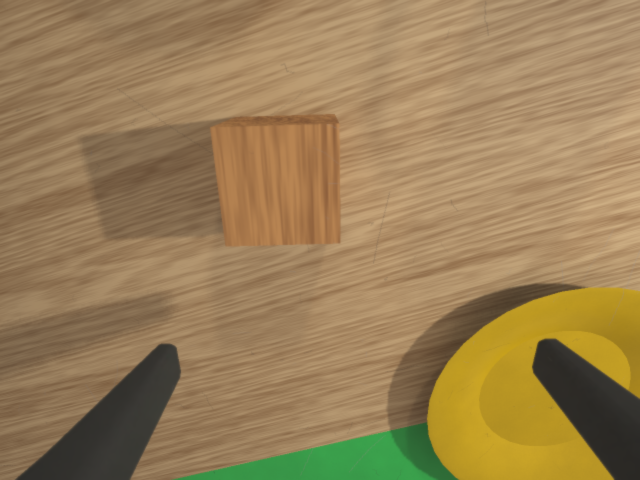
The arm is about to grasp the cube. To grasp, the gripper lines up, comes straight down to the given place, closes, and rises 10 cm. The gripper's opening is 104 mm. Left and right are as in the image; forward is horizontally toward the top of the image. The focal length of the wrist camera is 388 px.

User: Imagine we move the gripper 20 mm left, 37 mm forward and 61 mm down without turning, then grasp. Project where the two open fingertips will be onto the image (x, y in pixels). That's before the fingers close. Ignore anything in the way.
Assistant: [166, 185] and [424, 181]

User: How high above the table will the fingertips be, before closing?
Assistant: 35 mm

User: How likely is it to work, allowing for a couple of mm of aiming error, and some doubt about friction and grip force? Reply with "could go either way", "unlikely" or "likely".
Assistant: likely
